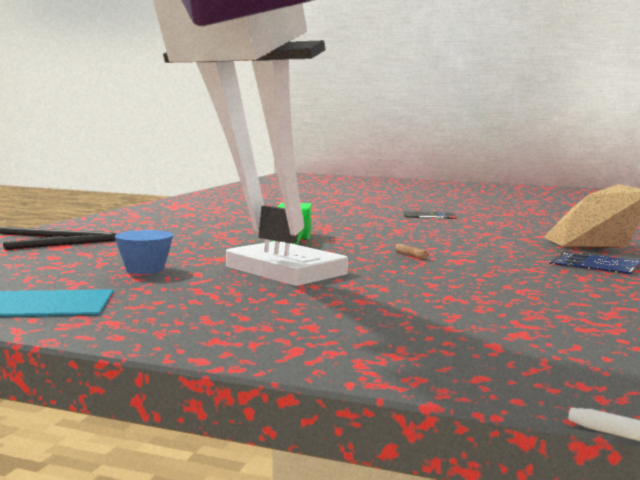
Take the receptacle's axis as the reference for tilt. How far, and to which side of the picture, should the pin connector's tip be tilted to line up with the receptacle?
5° to the right
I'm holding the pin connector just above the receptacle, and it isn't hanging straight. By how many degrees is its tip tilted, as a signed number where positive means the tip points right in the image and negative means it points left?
-5°
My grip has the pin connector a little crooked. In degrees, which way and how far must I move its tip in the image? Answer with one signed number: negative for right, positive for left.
-5°
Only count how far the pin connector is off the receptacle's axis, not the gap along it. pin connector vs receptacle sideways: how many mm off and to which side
13 mm, left
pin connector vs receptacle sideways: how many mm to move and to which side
13 mm, right
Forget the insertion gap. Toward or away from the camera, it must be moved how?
Away from the camera
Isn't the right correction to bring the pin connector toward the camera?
No
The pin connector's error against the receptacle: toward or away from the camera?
Toward
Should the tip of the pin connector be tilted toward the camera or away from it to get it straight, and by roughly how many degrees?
Away from the camera, 5°
